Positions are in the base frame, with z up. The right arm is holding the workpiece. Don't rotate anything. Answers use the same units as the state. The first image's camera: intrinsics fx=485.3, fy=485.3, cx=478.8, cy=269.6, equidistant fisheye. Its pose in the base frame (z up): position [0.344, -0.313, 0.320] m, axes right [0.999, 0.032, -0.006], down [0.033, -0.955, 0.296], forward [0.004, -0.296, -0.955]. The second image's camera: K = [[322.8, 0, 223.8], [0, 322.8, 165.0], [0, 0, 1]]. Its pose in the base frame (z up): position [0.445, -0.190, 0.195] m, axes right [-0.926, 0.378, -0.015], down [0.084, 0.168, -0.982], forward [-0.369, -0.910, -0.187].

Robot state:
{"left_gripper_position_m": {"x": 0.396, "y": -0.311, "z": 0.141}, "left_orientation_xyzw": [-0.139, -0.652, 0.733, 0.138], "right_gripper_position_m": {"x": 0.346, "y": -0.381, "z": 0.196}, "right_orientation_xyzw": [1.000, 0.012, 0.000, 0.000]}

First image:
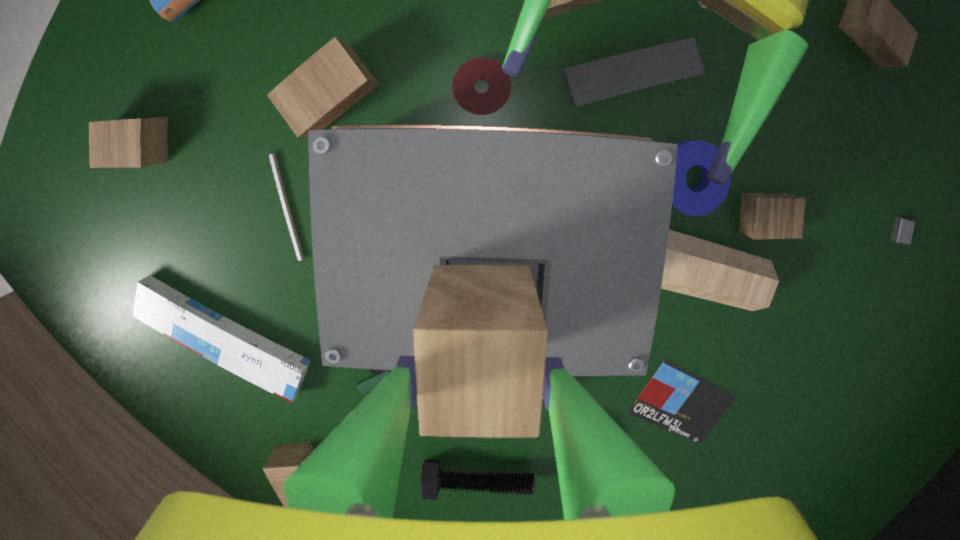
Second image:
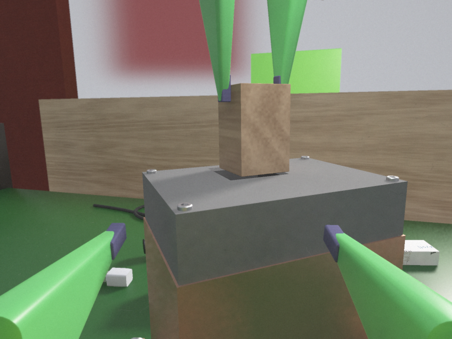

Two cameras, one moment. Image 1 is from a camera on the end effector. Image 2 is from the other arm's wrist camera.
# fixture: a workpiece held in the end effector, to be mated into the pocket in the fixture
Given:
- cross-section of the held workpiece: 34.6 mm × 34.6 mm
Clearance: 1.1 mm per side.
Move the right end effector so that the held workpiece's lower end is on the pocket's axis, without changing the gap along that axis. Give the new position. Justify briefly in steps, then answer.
Now at {"x": 0.346, "y": -0.381, "z": 0.196}
Move by {"x": 0.005, "y": 0.000, "z": 0.000}
x: 0.346 + 0.005 = 0.351
y: -0.381 + 0.000 = -0.381
z: 0.196 + 0.000 = 0.196
Answer: {"x": 0.351, "y": -0.381, "z": 0.196}
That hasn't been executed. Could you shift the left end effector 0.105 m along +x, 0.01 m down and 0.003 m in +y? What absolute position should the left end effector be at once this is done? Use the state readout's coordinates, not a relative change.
{"x": 0.501, "y": -0.308, "z": 0.131}
